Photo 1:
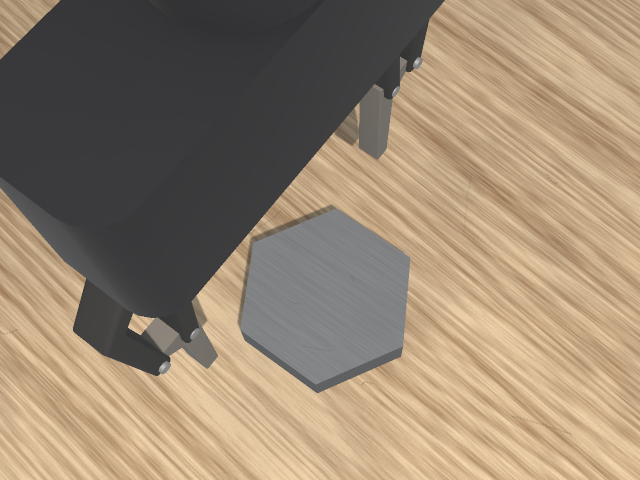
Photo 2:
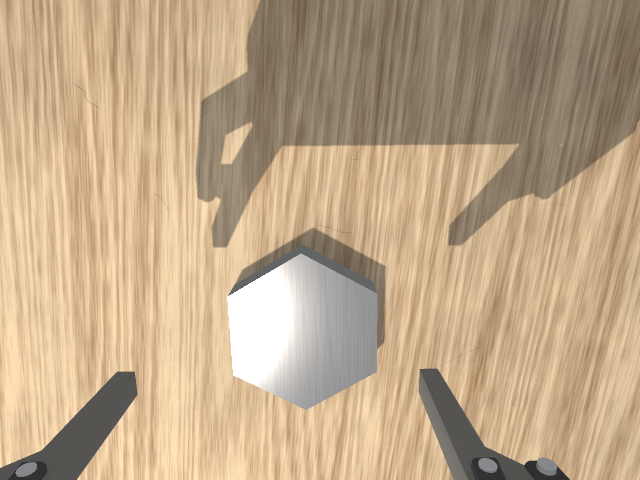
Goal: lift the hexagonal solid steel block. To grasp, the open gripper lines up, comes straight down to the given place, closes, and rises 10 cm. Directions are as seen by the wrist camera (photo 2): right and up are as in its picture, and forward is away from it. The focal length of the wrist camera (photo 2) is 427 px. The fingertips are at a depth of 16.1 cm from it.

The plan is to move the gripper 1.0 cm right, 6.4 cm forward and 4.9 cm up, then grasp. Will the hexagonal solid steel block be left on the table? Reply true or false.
true
